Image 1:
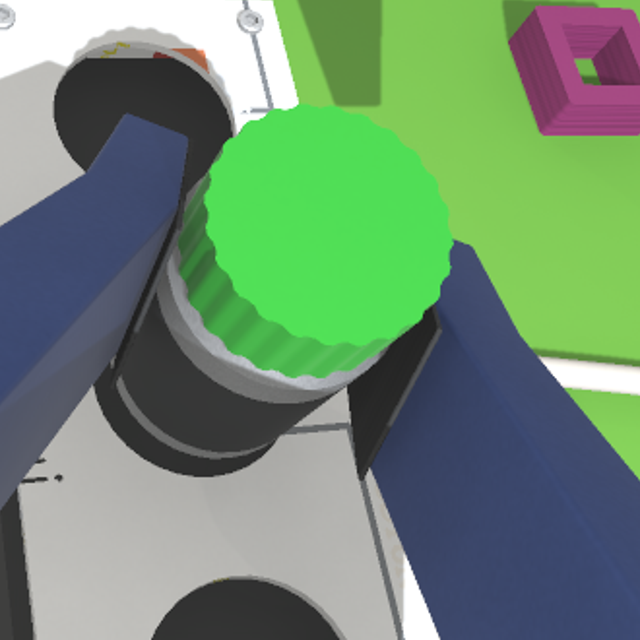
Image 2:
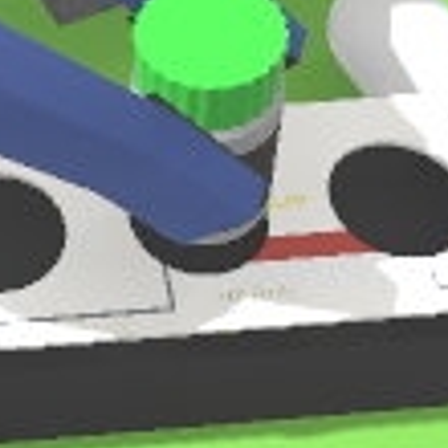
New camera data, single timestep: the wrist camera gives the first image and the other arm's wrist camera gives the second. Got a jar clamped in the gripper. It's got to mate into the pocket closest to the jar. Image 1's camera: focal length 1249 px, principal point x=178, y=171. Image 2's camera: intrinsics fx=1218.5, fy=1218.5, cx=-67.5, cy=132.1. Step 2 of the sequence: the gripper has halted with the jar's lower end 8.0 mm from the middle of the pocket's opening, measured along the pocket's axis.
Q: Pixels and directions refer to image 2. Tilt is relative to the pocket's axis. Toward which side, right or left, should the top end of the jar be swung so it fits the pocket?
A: right
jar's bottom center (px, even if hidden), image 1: x=208, y=358
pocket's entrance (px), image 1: x=194, y=373
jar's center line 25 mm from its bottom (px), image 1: x=259, y=300
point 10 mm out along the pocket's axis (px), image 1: x=213, y=347
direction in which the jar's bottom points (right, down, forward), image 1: [-0.23, 0.42, 0.88]
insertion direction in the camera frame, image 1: [-0.26, 0.50, 0.82]
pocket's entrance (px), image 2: x=198, y=213
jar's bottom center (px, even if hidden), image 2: x=199, y=192
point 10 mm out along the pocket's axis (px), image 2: x=205, y=188
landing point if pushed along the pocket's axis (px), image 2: x=194, y=212
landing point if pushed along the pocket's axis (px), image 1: x=192, y=379

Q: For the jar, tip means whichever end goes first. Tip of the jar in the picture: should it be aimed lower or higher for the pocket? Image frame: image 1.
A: lower

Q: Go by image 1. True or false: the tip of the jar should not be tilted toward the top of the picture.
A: True
